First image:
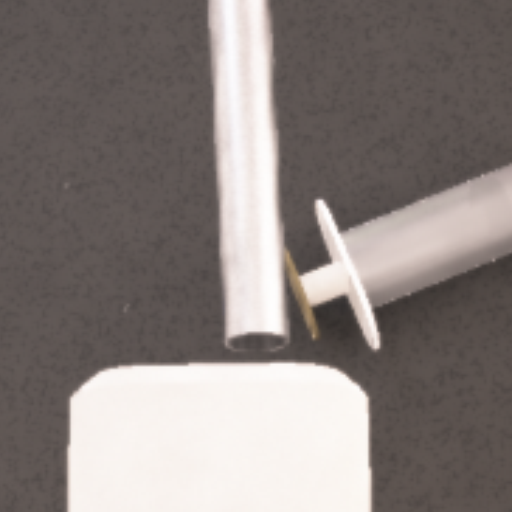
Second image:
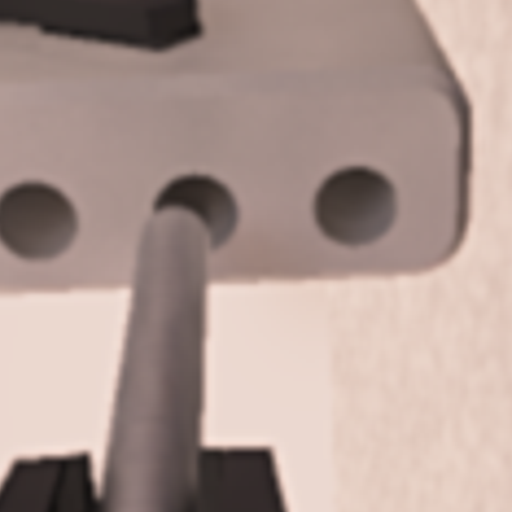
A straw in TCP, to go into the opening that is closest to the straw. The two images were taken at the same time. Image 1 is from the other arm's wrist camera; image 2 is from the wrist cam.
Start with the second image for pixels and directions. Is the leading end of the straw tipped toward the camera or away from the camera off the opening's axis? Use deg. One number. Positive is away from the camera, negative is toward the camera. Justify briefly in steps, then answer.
If it were straight, the straw would be seen about 23° from end-on
It's seen about 21° from end-on
Its rear end leans 23 - 21 = 2° toward the camera, so its leading end points away from the camera
=> 2
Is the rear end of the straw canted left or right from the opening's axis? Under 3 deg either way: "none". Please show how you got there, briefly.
Leading end at (174, 241)
30 mm back along its center line: (160, 386)
If it were straight, that would be at (161, 402)
The difference has a component of 1.3 px left
At about 13.78 px/mm, that's 1.3 / 13.78 = 0.1 mm
Its rear end leans asin(0.1 / 30) = 0° that way
=> none
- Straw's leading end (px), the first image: (257, 342)
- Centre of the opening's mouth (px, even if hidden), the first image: (269, 433)
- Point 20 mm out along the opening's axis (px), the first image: (267, 240)
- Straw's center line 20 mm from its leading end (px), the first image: (247, 151)
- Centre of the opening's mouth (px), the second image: (195, 214)
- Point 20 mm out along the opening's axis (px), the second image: (190, 302)
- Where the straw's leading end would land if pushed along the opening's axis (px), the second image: (177, 206)
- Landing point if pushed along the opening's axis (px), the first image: (258, 429)
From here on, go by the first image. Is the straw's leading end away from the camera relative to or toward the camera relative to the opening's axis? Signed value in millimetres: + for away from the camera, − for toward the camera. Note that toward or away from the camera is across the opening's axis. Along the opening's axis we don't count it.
-1.6
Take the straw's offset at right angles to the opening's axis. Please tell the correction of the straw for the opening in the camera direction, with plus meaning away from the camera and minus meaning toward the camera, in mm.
+1.6 mm
